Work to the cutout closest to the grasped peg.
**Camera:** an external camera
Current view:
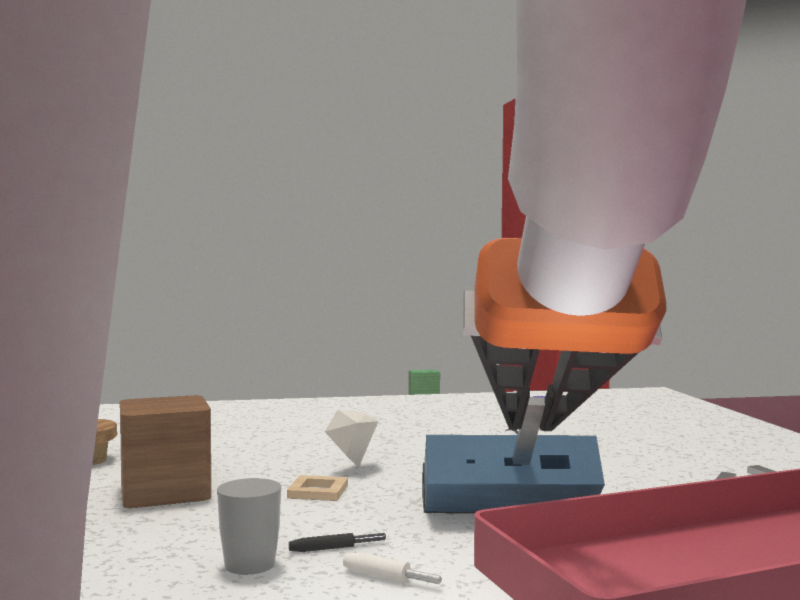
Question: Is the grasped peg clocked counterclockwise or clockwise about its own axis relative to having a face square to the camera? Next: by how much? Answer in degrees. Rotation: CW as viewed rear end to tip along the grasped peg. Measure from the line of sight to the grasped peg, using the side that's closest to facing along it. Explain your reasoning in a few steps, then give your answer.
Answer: Across its tip, its midline runs from [512, 460] to [529, 461]
Square to the camera, that would run from [512, 458] to [529, 463]
So it's rolled about 14° counterclockwise
Final answer: counterclockwise, 14°

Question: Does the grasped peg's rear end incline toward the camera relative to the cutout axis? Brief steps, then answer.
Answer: Tip at [521, 460]
50 mm back along its center line: [532, 412]
If it were straight, that would be at [533, 416]
The difference has a component of 4.7 px away from the camera
At about 1.61 px/mm, that's 4.7 / 1.61 = 2.9 mm
Its rear end leans asin(2.9 / 50) = 3° that way, so its tip points toward the camera
Final answer: no

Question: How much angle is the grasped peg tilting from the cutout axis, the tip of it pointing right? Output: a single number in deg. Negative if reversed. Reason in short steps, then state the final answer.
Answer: Tip at [521, 460]
50 mm back along its center line: [532, 412]
If it were straight, that would be at [533, 416]
The difference has a component of 1.5 px left
At about 1.93 px/mm, that's 1.5 / 1.93 = 0.8 mm
Its rear end leans asin(0.8 / 50) = 1° that way, so its tip points right
Final answer: +1

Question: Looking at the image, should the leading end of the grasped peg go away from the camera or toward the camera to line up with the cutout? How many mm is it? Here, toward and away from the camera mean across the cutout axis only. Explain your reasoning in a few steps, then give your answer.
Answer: Tip at [521, 460], cutout at [512, 461]
Gap along the axis ≈ 0.3 mm
Pushed straight in, it lands at [521, 461]
Its miss has a component of 2.9 px away from the camera
Scale that way ≈ 1.54 px/mm
Offset = 2.9 / 1.54 = 1.9 mm
Final answer: toward, 1.9 mm

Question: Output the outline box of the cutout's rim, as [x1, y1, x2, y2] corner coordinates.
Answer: [503, 457, 521, 466]

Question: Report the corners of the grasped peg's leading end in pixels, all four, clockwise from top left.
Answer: [512, 456], [529, 457], [529, 465], [512, 464]

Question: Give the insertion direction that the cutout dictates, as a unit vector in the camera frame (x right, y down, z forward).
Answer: [-0.01, 0.62, 0.78]

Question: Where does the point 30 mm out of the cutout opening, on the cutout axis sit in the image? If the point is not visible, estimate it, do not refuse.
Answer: [519, 436]
